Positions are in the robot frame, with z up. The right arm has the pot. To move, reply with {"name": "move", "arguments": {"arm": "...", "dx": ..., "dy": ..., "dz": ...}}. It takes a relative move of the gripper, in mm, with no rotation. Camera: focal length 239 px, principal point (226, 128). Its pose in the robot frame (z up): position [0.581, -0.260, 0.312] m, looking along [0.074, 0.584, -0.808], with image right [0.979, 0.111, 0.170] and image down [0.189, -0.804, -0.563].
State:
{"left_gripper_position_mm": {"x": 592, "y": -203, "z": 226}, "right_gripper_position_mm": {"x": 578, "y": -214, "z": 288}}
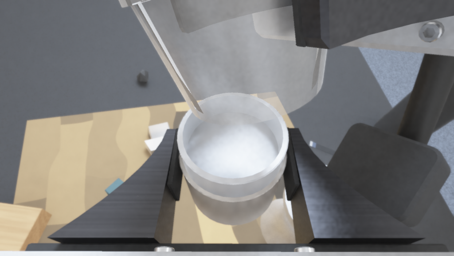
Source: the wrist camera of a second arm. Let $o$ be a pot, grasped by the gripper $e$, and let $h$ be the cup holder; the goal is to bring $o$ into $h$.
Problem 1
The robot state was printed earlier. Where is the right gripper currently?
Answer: {"x": 578, "y": -214, "z": 288}
